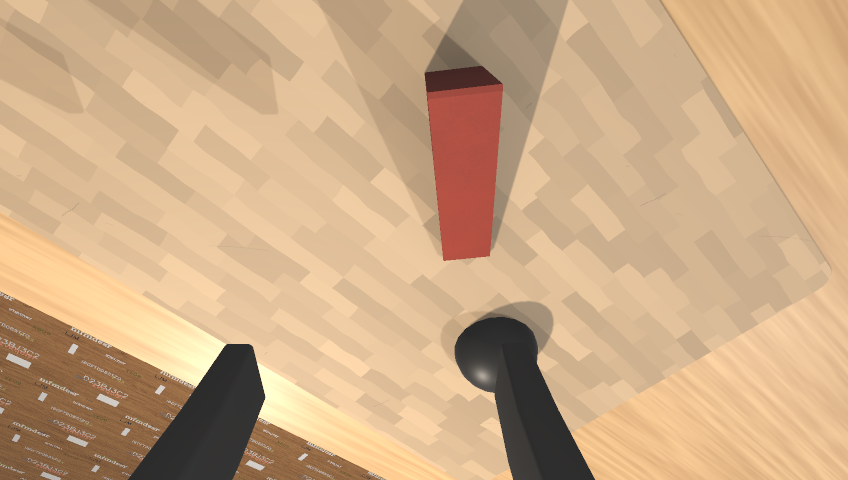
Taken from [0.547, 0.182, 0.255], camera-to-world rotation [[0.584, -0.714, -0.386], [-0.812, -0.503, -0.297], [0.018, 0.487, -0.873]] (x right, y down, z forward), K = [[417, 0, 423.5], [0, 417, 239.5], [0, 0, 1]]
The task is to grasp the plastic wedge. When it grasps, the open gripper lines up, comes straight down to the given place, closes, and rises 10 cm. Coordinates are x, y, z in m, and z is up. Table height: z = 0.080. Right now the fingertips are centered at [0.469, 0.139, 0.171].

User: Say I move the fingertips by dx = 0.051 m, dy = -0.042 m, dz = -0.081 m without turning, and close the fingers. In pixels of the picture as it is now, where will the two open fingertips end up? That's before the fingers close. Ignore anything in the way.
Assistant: [464, 199] and [616, 199]

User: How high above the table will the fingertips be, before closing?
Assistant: 0.010 m

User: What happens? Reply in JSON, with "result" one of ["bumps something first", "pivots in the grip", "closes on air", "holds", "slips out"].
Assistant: {"result": "bumps something first"}
